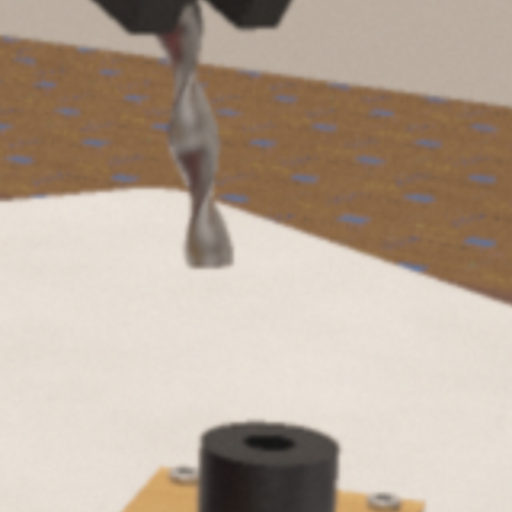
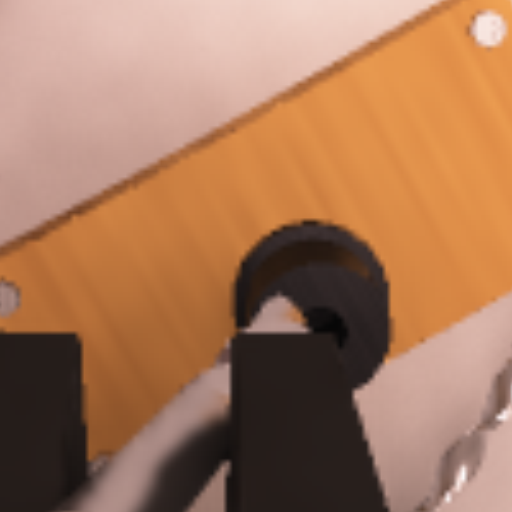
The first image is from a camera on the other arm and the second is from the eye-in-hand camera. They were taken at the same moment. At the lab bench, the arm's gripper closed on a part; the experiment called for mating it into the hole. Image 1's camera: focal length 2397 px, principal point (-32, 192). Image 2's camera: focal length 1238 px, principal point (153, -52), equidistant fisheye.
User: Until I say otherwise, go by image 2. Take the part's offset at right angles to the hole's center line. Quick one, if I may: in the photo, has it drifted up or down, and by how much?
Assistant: Up, 7.9 mm

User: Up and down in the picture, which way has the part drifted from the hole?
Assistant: Up

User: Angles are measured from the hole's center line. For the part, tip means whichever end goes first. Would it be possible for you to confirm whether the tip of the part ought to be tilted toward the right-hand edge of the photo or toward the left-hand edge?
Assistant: It ought to be tilted toward the left-hand edge.

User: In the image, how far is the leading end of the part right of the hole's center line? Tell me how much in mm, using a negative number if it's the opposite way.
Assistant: -5.0

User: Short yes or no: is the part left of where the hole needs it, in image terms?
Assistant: Yes
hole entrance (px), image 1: (269, 442)
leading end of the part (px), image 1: (210, 264)
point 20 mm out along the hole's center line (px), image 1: (277, 301)
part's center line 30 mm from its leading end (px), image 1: (181, 56)
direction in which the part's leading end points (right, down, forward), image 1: [0.16, 0.92, 0.35]
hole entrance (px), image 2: (319, 333)
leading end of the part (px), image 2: (290, 321)
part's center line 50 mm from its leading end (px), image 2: (159, 472)
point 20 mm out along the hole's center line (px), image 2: (331, 377)
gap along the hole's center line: 24.2 mm
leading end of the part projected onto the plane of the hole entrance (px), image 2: (282, 276)
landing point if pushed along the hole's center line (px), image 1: (202, 435)

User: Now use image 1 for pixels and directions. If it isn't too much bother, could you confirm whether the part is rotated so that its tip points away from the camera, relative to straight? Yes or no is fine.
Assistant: Yes

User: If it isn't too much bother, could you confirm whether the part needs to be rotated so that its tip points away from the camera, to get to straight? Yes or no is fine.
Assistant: No
